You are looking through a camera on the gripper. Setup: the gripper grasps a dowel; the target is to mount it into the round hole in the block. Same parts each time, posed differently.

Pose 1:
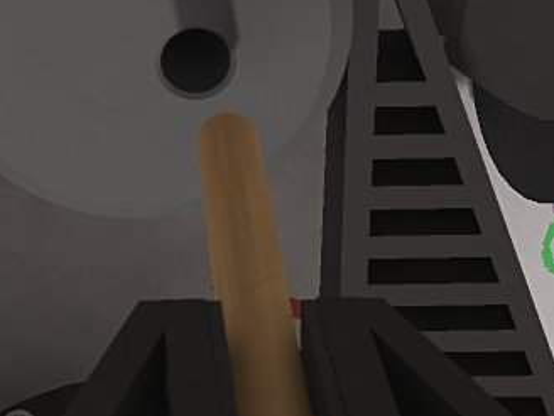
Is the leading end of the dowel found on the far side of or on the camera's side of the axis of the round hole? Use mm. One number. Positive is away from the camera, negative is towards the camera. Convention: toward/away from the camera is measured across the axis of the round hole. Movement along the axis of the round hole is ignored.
2.9
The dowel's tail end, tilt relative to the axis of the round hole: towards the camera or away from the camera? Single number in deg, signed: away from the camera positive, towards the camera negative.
3
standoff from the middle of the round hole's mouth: 9.7 mm

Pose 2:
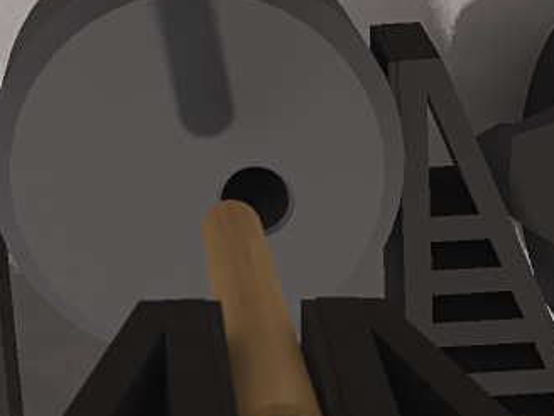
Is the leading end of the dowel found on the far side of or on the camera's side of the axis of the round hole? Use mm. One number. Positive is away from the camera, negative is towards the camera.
-3.0
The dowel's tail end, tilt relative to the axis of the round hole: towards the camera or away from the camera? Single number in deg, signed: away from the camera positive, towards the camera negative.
-7
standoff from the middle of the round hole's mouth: 11.9 mm

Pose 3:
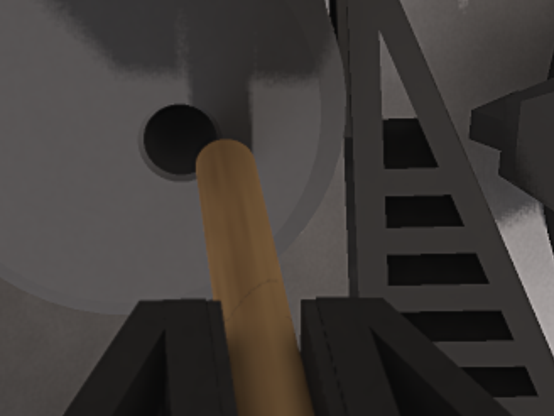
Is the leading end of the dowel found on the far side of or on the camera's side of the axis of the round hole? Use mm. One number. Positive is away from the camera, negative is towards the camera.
1.2
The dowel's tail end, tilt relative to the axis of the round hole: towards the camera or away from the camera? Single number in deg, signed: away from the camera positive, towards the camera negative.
5
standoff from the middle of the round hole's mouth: 2.0 mm

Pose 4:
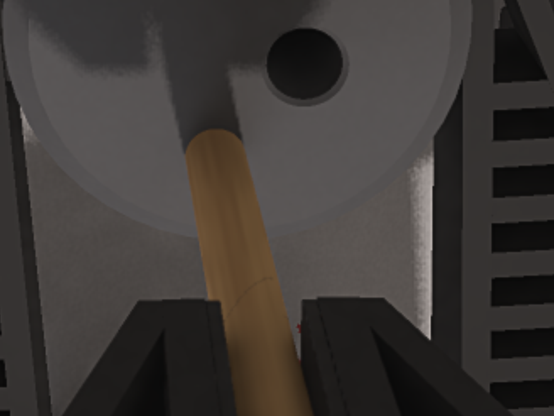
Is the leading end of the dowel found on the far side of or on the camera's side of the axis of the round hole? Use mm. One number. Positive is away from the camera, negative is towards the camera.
5.9
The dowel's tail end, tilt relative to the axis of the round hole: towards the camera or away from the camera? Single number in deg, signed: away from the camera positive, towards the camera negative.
2
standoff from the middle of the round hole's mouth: 0.3 mm

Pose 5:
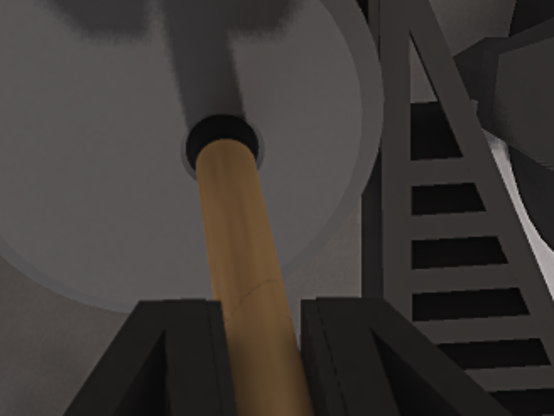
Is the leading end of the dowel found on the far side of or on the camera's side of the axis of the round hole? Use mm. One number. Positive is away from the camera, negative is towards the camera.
0.0
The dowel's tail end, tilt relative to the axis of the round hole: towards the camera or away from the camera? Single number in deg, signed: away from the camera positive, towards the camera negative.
0
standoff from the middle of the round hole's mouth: 2.9 mm

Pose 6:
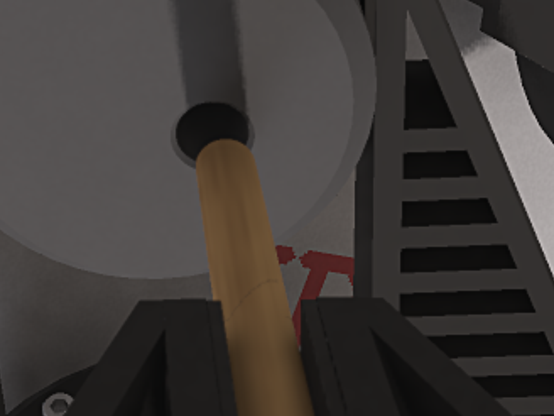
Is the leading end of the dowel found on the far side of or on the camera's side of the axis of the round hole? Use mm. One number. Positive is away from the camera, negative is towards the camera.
0.8
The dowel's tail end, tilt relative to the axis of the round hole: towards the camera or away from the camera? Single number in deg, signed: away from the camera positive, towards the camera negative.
-9
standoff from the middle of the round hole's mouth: 3.3 mm

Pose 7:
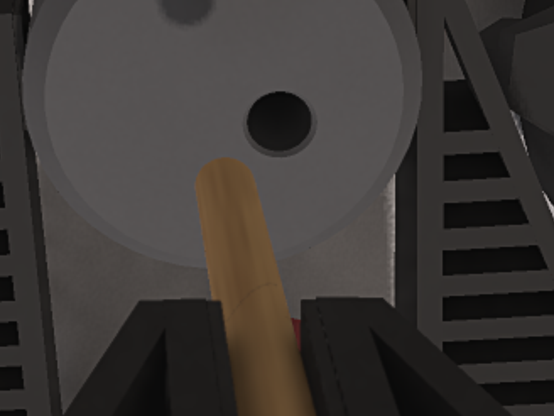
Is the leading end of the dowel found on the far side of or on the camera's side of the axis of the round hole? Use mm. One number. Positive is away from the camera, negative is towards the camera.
-4.6
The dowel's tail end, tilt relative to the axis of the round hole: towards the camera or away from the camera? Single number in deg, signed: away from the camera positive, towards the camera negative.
-5
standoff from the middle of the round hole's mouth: 18.6 mm

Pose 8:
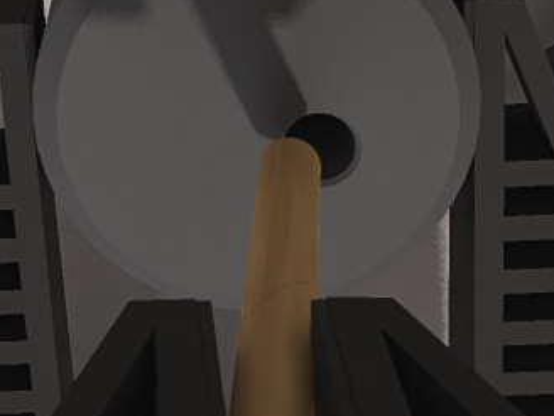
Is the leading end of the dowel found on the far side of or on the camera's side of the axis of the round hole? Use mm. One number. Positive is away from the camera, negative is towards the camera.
-1.6
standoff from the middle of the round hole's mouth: 4.7 mm
